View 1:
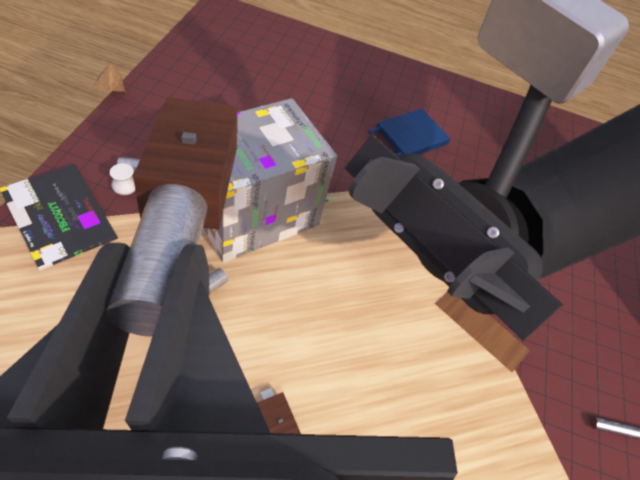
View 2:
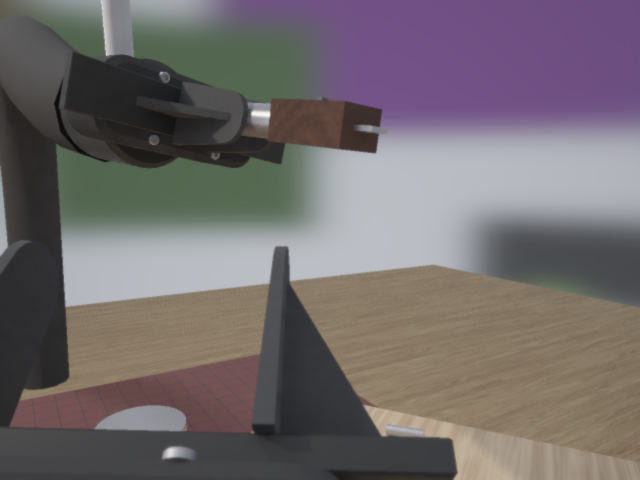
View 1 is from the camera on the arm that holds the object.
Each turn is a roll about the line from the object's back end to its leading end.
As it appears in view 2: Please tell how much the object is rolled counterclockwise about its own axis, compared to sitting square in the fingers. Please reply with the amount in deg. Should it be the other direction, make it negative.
8
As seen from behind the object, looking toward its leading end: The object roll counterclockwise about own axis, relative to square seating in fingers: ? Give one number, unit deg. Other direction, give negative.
-8
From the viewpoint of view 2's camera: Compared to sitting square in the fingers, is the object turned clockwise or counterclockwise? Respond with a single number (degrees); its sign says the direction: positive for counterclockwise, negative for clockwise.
8
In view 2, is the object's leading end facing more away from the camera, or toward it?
toward
